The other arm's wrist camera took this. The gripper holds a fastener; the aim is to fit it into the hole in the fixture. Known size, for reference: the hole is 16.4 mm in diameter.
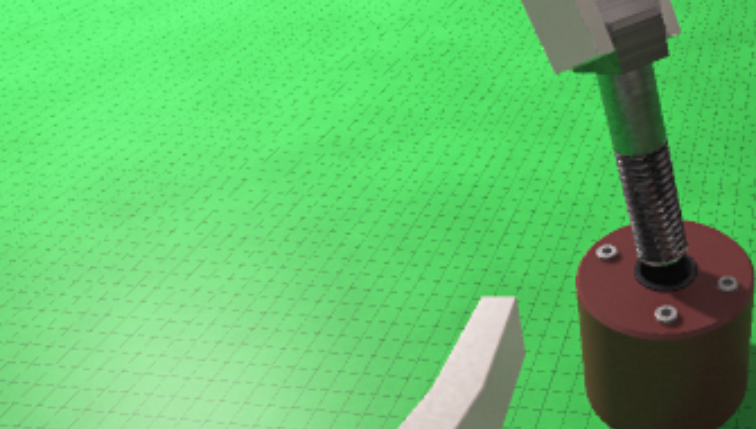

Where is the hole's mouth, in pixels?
[665, 267]
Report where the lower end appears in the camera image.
[663, 251]
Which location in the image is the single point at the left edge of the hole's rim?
[639, 268]
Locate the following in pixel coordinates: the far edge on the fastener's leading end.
[663, 238]
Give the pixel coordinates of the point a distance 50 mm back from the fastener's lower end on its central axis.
[631, 103]
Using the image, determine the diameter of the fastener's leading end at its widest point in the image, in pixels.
48 px
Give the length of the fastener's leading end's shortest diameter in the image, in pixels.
27 px
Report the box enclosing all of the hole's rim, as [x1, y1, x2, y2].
[639, 250, 692, 285]
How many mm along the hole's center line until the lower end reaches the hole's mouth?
7 mm
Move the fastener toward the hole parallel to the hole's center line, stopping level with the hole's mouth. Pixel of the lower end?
[663, 270]
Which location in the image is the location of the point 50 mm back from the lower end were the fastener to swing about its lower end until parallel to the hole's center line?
[661, 108]
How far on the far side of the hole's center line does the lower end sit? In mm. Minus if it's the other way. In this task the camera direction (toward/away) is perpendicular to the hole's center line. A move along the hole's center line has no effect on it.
-1
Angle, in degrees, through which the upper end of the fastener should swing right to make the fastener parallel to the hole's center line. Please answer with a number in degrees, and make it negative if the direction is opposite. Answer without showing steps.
9
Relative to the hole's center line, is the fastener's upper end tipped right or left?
left
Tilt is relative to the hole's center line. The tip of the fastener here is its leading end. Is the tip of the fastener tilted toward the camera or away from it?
toward
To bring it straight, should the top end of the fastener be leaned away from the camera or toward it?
Lean it 5 degrees toward the camera.
